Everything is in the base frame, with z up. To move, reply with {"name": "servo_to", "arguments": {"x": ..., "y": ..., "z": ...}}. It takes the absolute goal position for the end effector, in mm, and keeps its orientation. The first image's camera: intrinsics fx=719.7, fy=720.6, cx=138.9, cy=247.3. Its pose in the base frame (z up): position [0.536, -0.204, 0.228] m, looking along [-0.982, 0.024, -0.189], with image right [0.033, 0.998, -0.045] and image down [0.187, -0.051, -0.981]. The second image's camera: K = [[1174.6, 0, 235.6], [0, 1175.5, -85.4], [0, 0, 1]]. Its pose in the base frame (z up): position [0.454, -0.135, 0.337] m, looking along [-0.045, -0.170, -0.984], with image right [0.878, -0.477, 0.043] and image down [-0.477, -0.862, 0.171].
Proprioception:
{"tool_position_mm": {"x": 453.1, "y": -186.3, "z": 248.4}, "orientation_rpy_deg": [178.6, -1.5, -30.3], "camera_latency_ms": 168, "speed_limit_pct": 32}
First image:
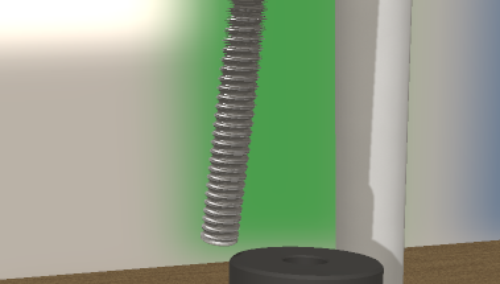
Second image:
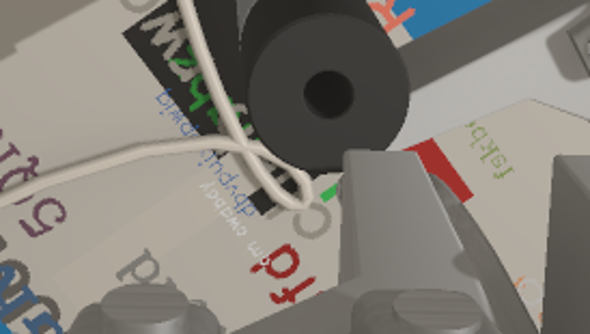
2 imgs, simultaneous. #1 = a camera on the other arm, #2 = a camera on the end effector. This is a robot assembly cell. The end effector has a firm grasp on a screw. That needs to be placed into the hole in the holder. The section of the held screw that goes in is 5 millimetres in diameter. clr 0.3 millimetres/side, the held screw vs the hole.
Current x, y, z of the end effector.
{"x": 453.1, "y": -186.3, "z": 248.4}

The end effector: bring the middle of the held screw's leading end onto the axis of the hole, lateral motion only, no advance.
{"name": "servo_to", "arguments": {"x": 455.4, "y": -175.7, "z": 247.9}}
